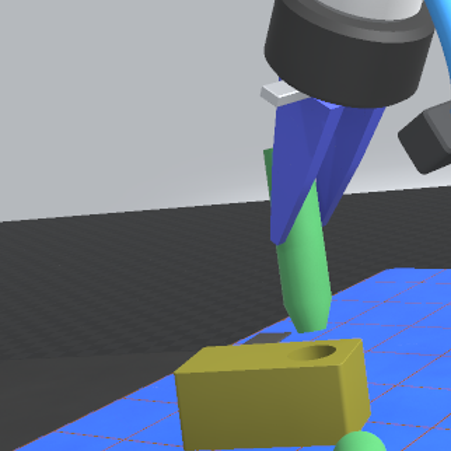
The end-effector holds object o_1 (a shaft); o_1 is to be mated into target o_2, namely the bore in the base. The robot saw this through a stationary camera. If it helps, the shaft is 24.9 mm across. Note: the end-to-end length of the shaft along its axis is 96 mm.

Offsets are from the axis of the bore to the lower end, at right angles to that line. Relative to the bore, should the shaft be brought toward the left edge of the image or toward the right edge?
It should be brought toward the left edge.

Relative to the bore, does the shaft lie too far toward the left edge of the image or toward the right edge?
It lies too far toward the right edge.

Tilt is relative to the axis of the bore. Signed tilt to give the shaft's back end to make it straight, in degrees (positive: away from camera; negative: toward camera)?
-11°
